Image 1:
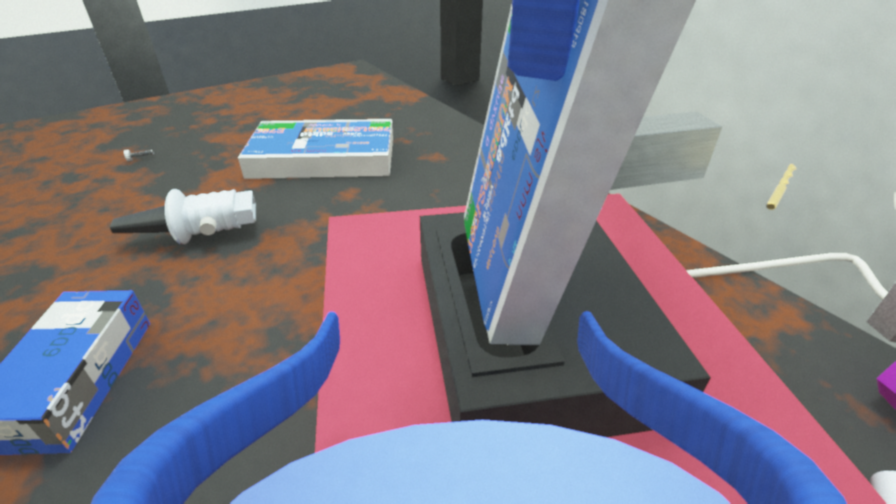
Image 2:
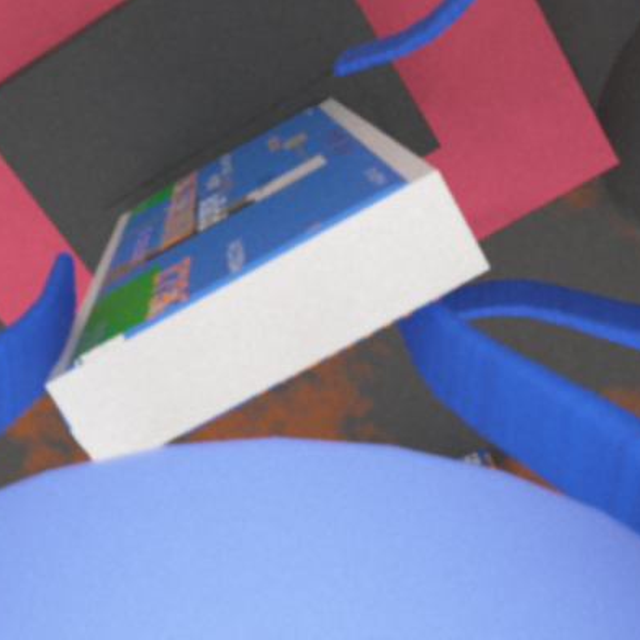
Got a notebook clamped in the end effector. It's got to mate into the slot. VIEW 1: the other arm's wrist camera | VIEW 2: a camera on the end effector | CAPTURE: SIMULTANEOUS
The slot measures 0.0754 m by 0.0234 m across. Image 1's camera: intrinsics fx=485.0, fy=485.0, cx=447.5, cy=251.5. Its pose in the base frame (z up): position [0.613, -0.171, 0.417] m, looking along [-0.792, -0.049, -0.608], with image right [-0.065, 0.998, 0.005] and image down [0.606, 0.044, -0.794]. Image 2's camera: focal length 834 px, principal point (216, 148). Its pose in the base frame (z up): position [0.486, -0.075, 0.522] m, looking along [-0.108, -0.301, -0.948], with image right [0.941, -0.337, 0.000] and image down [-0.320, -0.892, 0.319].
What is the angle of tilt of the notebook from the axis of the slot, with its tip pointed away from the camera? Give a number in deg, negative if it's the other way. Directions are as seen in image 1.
3
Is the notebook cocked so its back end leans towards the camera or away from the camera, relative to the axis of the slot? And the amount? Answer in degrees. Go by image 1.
Towards, 3°
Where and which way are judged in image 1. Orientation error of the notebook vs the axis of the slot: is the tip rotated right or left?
Left
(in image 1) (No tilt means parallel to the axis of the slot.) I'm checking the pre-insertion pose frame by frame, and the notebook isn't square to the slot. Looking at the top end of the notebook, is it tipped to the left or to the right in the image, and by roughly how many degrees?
To the right, about 9°
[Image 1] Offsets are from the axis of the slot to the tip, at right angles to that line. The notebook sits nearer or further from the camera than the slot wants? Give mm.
Further, 2.9 mm.
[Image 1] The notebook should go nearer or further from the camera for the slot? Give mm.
Nearer, 2.9 mm.
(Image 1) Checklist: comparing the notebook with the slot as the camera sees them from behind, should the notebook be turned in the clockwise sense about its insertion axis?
No
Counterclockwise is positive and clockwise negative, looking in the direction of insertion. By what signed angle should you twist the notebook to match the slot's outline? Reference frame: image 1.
+3°
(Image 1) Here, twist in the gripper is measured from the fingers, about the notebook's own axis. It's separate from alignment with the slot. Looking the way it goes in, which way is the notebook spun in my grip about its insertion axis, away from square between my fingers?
Counterclockwise
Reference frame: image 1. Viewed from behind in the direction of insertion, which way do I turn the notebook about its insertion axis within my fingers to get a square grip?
Clockwise
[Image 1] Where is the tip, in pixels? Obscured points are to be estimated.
(496, 271)
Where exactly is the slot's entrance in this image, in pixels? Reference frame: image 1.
(490, 285)
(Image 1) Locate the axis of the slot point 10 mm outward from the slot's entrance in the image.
(492, 266)
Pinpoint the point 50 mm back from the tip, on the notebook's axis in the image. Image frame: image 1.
(529, 165)
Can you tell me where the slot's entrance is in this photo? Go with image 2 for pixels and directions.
(249, 182)
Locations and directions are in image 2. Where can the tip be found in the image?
(238, 184)
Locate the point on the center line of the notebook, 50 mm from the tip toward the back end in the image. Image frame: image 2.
(245, 227)
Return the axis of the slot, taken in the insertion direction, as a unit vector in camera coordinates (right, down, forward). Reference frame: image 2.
[0.00, -0.32, 0.95]
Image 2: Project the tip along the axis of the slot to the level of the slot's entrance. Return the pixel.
(238, 178)
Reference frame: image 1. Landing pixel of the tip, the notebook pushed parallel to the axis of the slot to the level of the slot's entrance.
(496, 281)
